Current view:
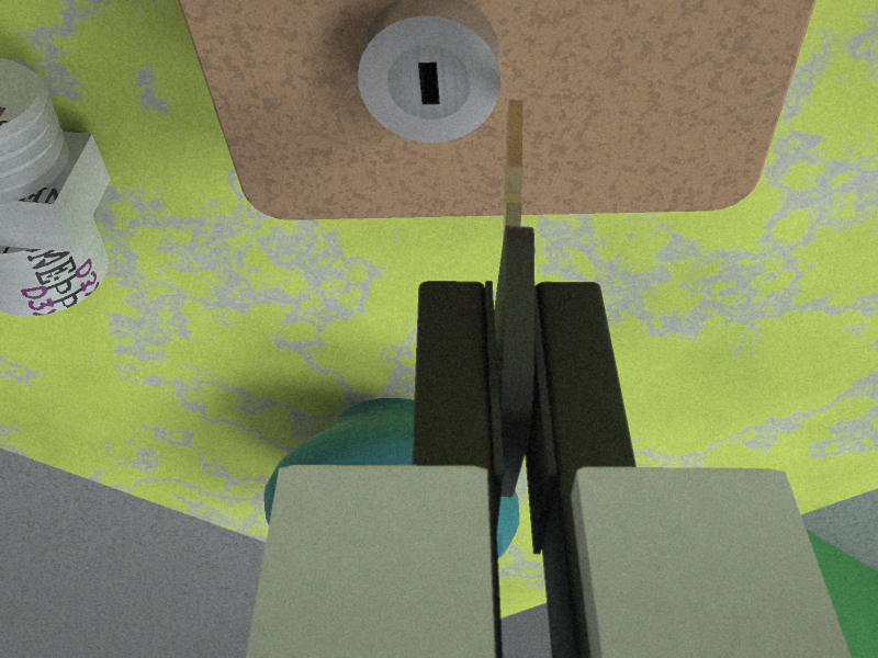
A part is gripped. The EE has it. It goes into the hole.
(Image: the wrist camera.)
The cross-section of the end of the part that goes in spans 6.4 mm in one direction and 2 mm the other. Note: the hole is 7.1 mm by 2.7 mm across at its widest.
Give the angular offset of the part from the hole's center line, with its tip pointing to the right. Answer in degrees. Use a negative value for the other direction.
+1

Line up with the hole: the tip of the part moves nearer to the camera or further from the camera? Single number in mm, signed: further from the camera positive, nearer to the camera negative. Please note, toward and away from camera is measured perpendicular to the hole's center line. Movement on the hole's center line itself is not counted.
-1.5

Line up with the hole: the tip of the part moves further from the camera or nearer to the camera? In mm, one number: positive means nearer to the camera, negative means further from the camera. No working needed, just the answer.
+1.5

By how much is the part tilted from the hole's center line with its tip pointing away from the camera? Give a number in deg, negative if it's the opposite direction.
-10

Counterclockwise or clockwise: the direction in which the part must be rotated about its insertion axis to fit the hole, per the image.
counterclockwise

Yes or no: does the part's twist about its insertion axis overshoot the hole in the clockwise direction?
Yes

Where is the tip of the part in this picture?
(515, 104)

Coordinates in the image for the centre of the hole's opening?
(429, 83)

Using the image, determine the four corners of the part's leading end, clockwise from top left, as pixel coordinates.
(509, 99), (523, 100), (521, 110), (507, 109)

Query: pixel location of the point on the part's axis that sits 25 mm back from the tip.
(511, 242)

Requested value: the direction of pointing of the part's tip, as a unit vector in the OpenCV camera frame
[0.07, -0.86, 0.50]

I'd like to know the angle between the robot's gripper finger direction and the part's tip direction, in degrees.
14

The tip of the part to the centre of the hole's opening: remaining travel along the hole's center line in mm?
2.6 mm

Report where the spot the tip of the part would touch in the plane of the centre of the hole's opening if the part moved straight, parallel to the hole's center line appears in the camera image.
(515, 94)

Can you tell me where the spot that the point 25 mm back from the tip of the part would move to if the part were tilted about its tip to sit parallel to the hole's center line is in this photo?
(519, 220)

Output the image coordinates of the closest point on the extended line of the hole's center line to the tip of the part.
(428, 94)
